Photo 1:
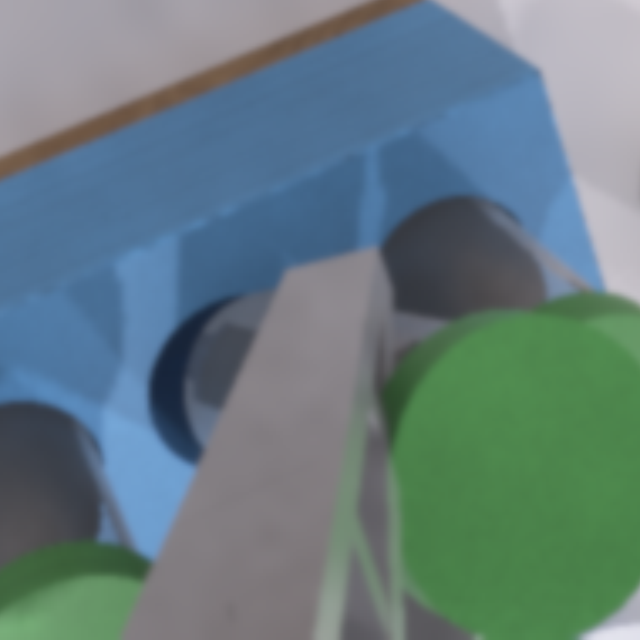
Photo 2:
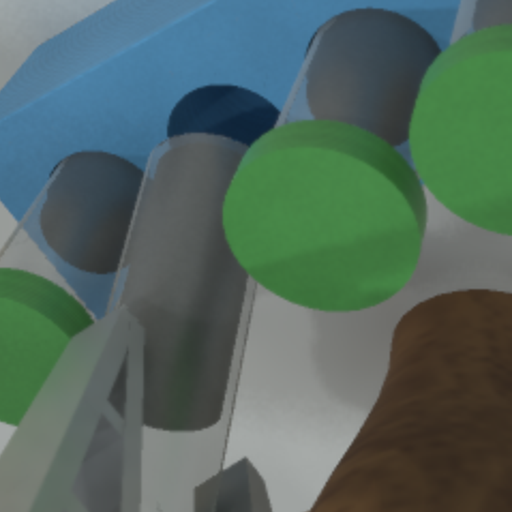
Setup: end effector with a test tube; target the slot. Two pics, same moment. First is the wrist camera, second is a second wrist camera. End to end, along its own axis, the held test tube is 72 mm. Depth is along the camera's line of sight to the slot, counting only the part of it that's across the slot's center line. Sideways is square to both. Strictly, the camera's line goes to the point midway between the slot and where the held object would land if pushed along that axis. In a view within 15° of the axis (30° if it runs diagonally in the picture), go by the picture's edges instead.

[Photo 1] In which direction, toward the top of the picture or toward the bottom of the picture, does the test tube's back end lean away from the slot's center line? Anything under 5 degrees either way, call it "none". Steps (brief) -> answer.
Tip at (271, 382)
50 mm back along its center line: (432, 440)
If it were straight, that would be at (430, 621)
The difference has a component of 164.2 px toward the top of the picture
At about 10.39 px/mm, that's 164.2 / 10.39 = 15.8 mm
Its back end leans asin(15.8 / 50) = 18° that way, so its tip points toward the bottom of the picture
Answer: Up

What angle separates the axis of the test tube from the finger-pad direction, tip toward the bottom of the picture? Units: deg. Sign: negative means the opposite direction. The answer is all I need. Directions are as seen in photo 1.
17

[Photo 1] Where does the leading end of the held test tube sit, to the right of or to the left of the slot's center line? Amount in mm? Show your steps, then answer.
Tip at (271, 382), slot at (239, 383)
Gap along the axis ≈ 4.8 mm
Pushed straight in, it lands at (259, 365)
Its miss has a component of 20.5 px right
Scale that way ≈ 8.44 px/mm
Offset = 20.5 / 8.44 = 2.4 mm
Answer: 2.4 mm right

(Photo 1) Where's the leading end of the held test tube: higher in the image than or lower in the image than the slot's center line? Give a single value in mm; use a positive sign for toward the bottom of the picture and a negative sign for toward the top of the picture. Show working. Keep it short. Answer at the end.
Tip at (271, 382), slot at (239, 383)
Gap along the axis ≈ 4.8 mm
Pushed straight in, it lands at (259, 365)
Its miss has a component of 15.1 px toward the top of the picture
Scale that way ≈ 8.1 px/mm
Offset = 15.1 / 8.1 = 1.9 mm
Answer: -1.9

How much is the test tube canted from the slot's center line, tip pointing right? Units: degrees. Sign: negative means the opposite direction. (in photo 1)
-1
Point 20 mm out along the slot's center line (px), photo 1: (289, 463)
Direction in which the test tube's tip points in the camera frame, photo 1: [-0.35, 0.17, 0.92]
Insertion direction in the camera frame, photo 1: [-0.35, -0.15, 0.92]
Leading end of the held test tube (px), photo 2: (212, 170)
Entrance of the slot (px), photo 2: (231, 142)
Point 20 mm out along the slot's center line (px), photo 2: (195, 215)
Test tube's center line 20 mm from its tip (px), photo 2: (187, 277)
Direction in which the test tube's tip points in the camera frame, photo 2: [0.20, -0.71, 0.68]
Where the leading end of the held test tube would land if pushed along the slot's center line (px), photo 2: (220, 153)

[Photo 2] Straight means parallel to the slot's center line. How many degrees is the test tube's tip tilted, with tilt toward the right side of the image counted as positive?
-11°

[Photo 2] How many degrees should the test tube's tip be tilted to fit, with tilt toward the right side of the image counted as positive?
11°
